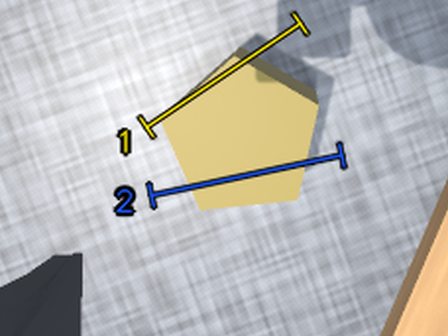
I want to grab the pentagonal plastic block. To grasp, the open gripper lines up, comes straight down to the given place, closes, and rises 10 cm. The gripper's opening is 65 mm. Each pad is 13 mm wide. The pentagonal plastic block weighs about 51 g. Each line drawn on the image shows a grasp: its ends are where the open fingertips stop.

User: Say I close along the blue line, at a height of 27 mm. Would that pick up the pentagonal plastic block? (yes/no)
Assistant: yes
